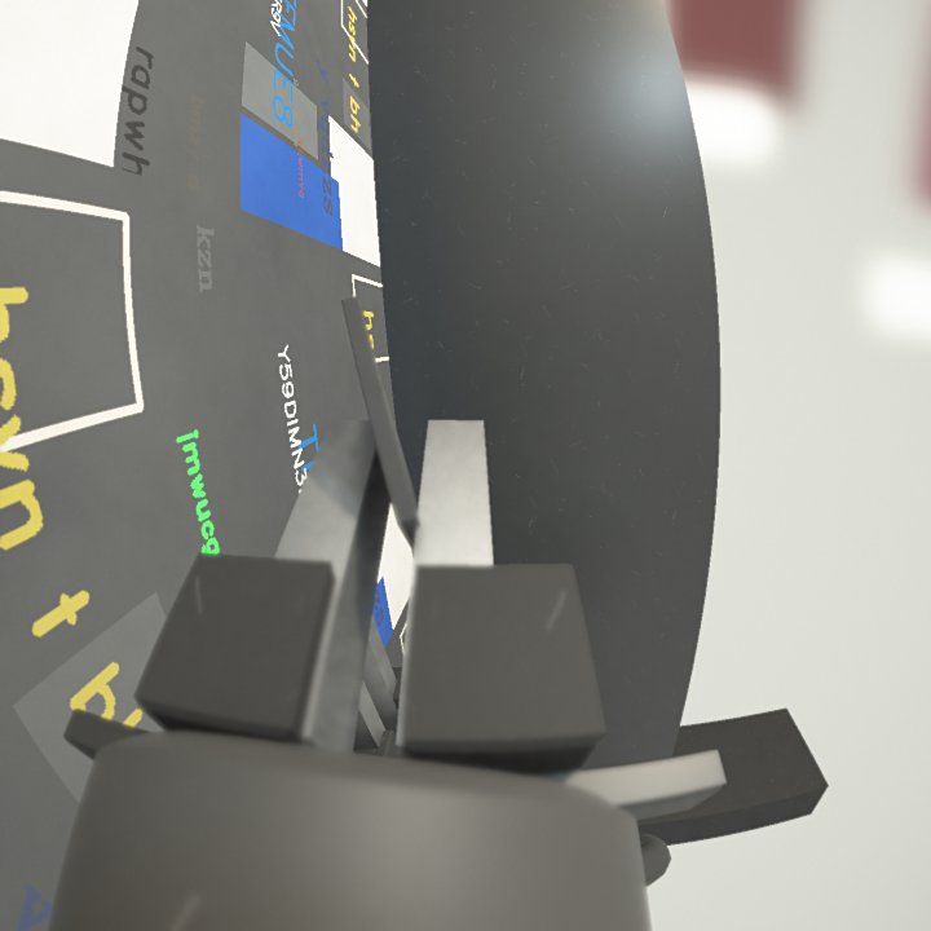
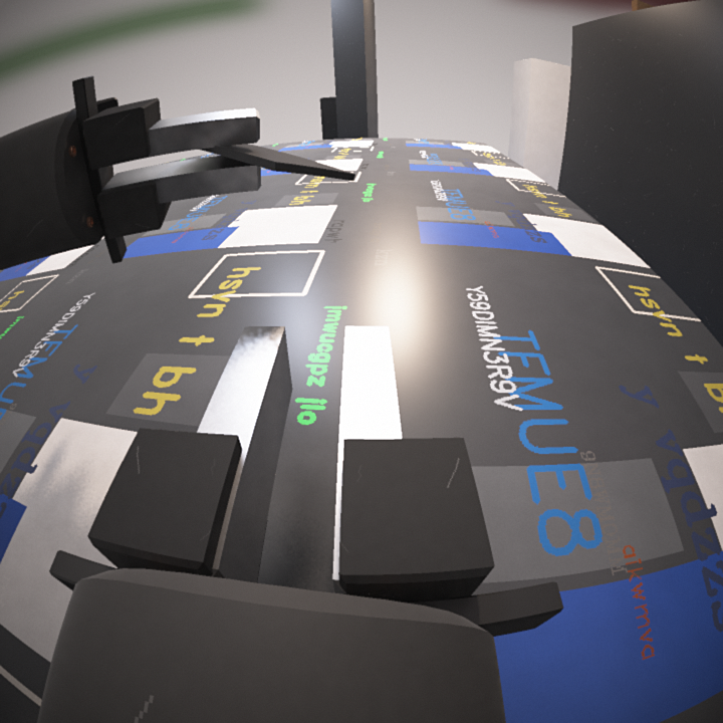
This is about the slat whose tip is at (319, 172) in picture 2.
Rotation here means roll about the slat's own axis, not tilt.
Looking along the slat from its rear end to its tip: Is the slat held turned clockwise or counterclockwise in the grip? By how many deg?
18° counterclockwise
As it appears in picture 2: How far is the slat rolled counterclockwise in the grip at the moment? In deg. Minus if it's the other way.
-18
